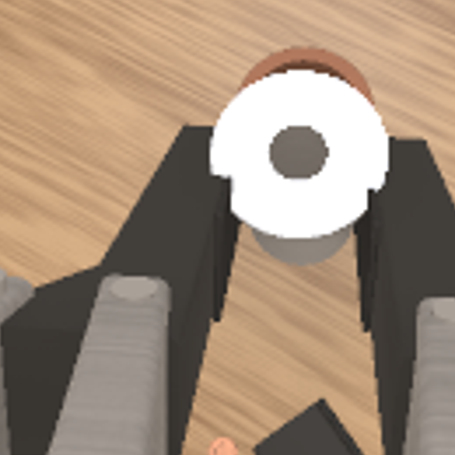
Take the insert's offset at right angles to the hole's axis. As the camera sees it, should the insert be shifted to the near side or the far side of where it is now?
the far side
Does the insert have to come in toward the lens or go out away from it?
out
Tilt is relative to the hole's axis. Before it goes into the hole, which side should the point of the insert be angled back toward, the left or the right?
It should be angled back toward the left.
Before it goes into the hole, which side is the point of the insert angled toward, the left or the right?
It's angled toward the right.
